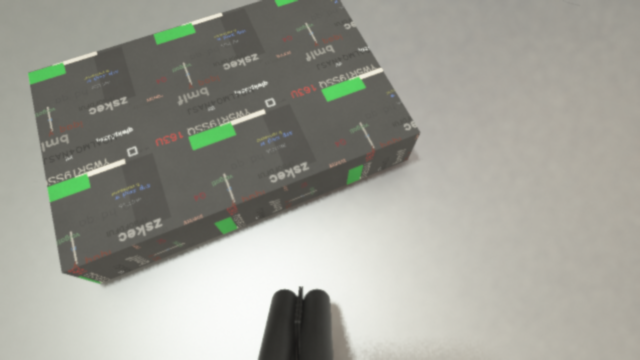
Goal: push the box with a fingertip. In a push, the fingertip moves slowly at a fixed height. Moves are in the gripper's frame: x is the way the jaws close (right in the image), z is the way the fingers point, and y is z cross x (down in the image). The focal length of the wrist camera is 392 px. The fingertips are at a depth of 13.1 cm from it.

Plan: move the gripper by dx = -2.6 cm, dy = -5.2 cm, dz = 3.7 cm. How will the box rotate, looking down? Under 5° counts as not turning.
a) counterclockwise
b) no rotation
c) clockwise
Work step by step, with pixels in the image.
The push goes from [301, 309] to [237, 140].
In the image, it goes mostly up.
The center of mass is at [224, 117]. Projected to the push's height, it's at [220, 109].
The push's line passes through the center of mass.
Pushing up, through the center of mass, slides it with almost no turn.
Answer: b
